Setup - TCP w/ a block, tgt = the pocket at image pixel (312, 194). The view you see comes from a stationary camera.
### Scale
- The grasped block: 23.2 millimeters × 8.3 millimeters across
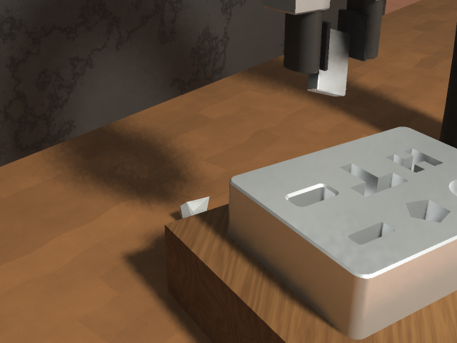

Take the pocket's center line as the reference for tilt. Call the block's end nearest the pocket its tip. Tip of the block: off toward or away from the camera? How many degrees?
Toward, 28°

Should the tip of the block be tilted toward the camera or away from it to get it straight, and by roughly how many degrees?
Away from the camera, 28°

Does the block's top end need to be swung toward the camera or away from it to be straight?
The top end needs to be swung toward the camera.

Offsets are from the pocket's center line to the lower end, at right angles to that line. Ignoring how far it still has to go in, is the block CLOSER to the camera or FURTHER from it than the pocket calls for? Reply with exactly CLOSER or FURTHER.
FURTHER

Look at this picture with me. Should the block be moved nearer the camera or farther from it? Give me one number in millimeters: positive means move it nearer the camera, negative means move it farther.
+22.5 mm

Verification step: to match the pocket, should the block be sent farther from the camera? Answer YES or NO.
NO

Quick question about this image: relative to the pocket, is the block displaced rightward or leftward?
It's displaced rightward.
